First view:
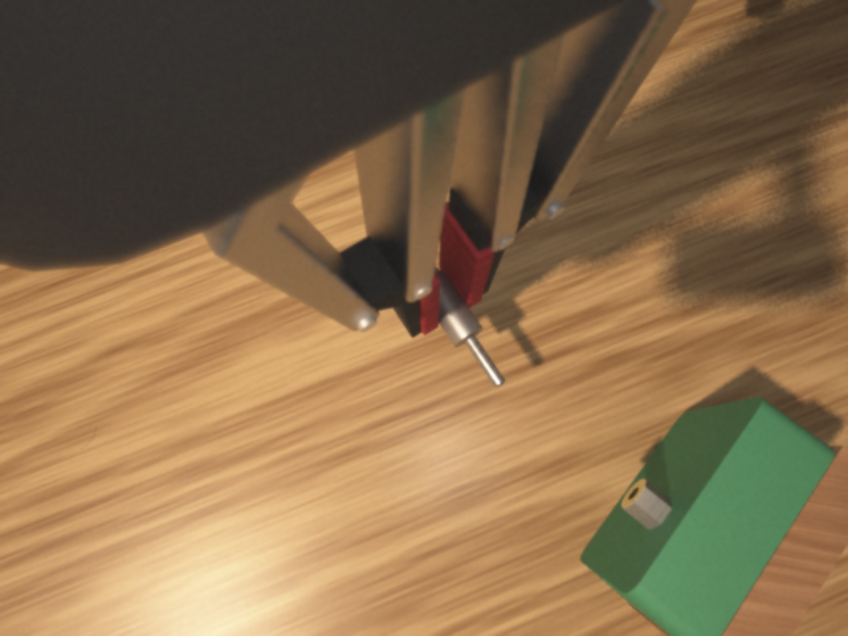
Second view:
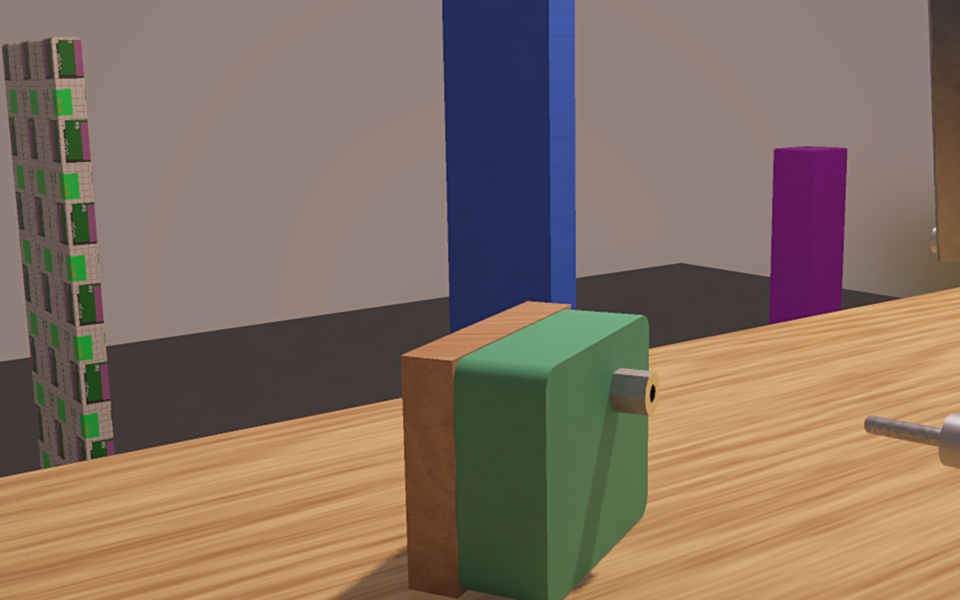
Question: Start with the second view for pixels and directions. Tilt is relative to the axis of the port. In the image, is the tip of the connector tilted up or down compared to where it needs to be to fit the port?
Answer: up

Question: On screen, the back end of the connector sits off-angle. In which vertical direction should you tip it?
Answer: Up

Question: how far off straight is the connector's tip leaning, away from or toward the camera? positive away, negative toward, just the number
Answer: +17°

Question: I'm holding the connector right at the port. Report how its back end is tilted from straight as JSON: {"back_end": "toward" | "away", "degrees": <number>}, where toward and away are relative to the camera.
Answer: {"back_end": "toward", "degrees": 17}

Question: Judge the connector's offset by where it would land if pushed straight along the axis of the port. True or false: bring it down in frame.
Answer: False

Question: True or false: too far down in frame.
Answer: True
